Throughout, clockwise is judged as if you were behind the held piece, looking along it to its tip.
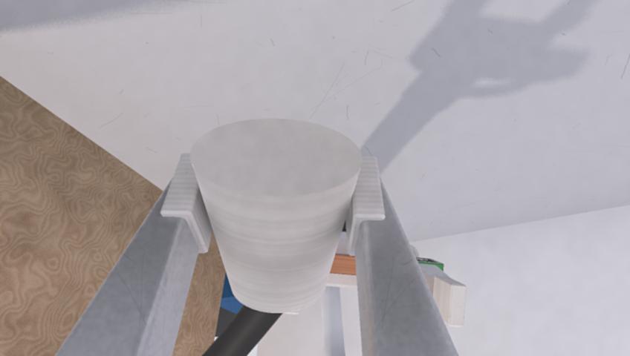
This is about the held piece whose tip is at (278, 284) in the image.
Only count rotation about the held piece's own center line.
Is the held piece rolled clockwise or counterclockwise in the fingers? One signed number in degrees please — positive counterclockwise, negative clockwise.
+1.6
